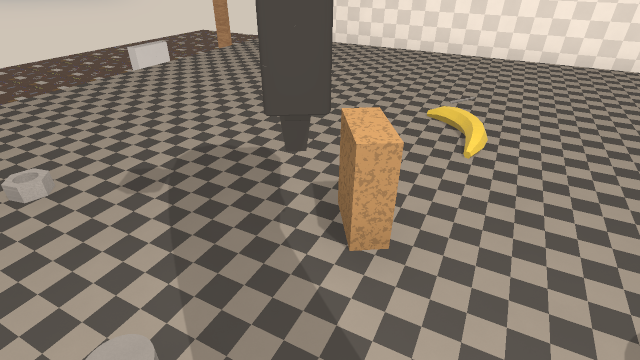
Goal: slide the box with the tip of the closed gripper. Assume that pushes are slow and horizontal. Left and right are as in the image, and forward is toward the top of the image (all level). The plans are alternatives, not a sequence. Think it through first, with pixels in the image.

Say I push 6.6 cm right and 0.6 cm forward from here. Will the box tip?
Center of mass: [364, 177]
Path: [295, 148] to [383, 145]
The push is 7.3 cm up, and the edge of the base is 1.6 cm past the center of mass.
Tipping takes table friction over about 0.2, and most tables have more.
Answer: Yes

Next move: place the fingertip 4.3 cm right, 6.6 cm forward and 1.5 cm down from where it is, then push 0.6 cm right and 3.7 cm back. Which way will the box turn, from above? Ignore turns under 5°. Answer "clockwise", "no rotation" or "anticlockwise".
Center of mass: [364, 177]
Path: [347, 131] to [356, 149]
Looking along the push, its line passes 0.1 cm right of the center of mass.
That leaves almost no lever to turn it.
Answer: no rotation
